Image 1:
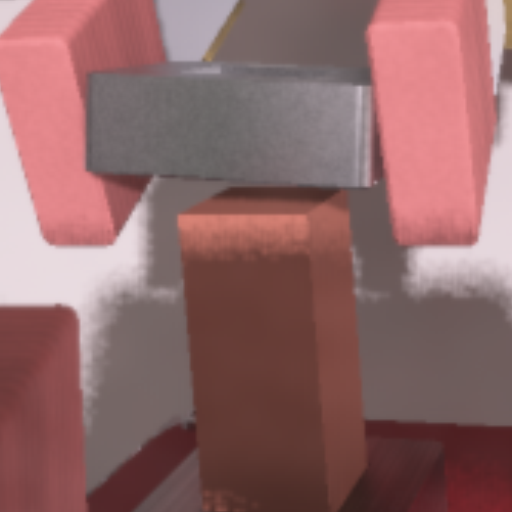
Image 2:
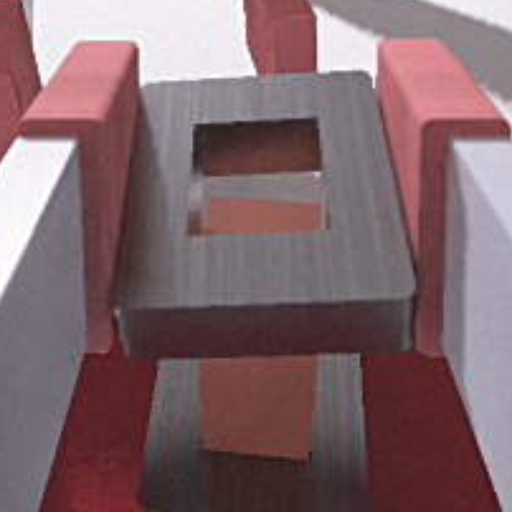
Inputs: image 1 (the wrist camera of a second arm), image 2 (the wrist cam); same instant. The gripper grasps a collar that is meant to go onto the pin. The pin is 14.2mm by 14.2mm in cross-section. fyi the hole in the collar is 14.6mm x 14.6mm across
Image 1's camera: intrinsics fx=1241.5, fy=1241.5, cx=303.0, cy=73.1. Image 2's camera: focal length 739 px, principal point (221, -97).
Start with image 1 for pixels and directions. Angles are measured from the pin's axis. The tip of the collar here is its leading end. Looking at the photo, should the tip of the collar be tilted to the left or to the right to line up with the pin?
To the right.

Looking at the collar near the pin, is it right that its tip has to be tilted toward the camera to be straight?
No
